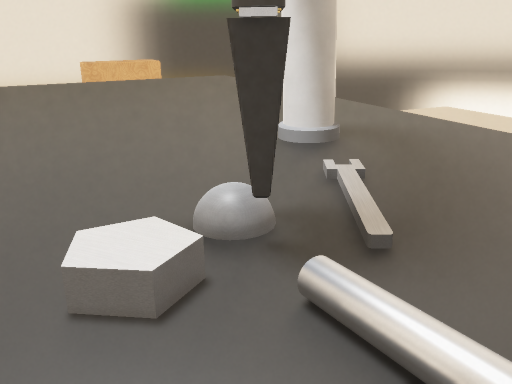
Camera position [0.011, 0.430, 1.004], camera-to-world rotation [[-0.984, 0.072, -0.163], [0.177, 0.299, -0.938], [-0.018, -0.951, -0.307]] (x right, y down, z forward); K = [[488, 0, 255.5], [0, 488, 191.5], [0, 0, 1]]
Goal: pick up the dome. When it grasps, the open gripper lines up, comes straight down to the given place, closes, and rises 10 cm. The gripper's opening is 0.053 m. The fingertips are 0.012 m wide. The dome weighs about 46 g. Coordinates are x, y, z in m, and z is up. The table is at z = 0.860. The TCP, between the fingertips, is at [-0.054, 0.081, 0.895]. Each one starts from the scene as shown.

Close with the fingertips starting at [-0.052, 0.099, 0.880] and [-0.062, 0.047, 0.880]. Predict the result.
It slips out as the fingers close.

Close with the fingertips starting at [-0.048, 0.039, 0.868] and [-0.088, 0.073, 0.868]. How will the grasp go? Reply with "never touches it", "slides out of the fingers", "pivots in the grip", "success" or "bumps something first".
bumps something first

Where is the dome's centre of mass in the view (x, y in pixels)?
[233, 208]
